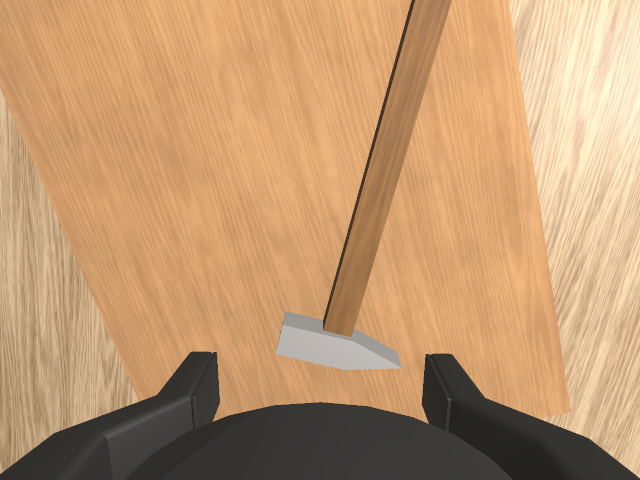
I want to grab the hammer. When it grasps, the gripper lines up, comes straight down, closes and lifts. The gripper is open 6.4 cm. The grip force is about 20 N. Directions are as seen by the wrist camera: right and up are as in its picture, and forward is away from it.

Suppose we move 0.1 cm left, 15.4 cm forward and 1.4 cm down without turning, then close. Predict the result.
It's held firmly, and lifts cleanly.
